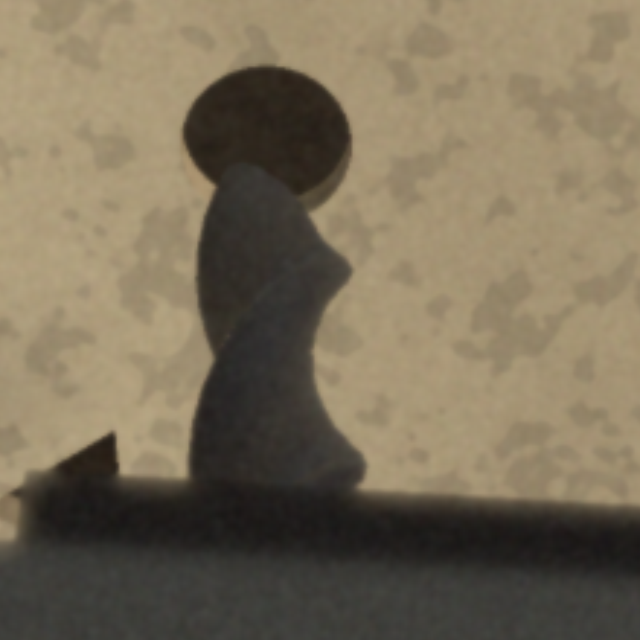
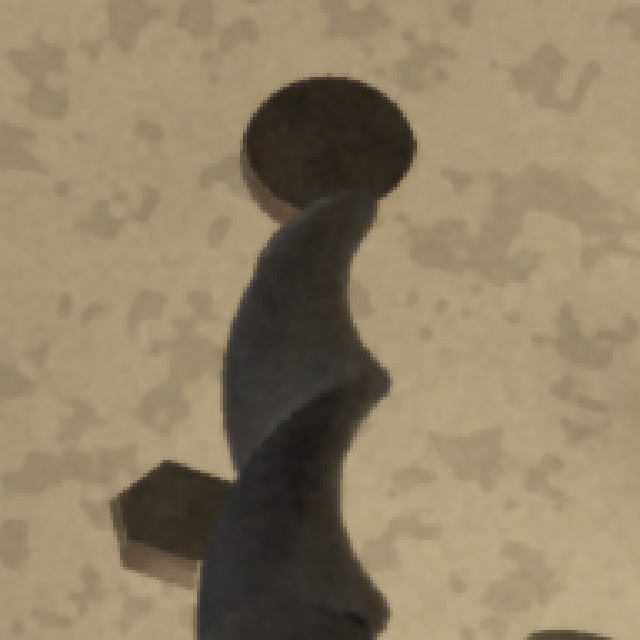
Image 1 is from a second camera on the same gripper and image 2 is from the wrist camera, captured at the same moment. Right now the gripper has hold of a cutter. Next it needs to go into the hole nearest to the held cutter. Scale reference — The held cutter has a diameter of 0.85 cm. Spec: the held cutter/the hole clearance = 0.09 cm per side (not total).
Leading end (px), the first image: [273, 221]
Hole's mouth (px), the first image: [266, 146]
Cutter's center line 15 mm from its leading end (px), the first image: [275, 343]
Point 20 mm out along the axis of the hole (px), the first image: [264, 291]
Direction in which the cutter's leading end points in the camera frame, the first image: [0.01, -0.42, 0.91]
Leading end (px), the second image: [315, 241]
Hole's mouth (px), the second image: [329, 158]
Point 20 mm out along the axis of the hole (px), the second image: [320, 315]
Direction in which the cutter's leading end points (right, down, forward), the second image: [0.01, -0.30, 0.95]
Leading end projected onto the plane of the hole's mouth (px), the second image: [321, 151]
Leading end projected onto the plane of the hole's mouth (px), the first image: [273, 139]
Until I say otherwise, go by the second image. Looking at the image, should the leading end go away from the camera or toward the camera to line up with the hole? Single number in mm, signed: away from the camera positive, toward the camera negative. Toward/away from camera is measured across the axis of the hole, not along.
0.4
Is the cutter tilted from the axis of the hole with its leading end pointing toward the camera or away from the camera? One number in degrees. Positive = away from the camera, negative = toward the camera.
1
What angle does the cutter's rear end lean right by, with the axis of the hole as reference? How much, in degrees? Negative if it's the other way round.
0
